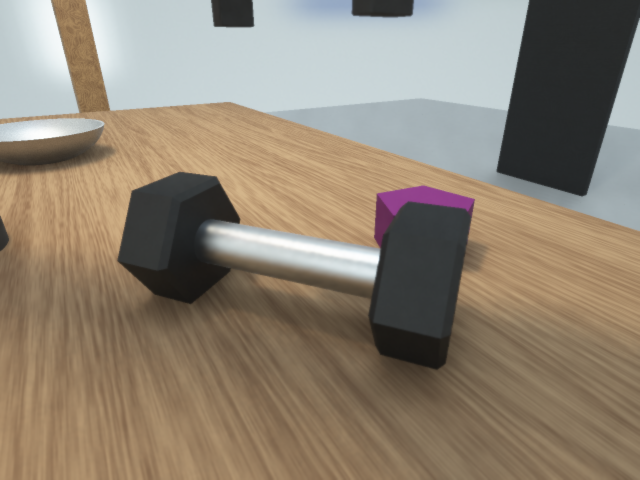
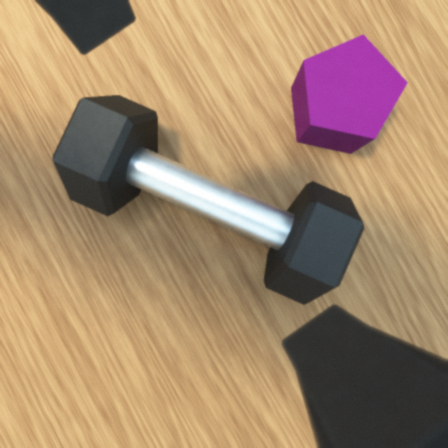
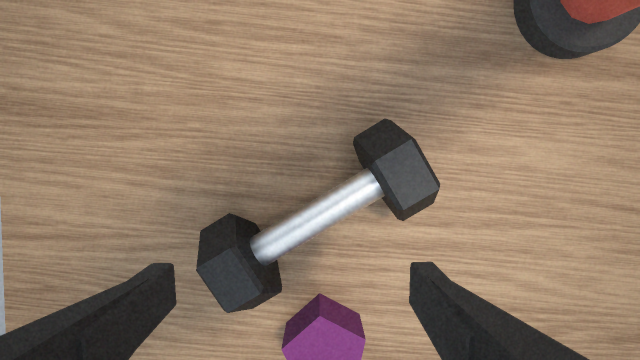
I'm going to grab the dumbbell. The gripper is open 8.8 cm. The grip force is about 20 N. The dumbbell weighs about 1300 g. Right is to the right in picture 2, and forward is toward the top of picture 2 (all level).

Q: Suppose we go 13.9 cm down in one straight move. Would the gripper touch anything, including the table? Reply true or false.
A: true
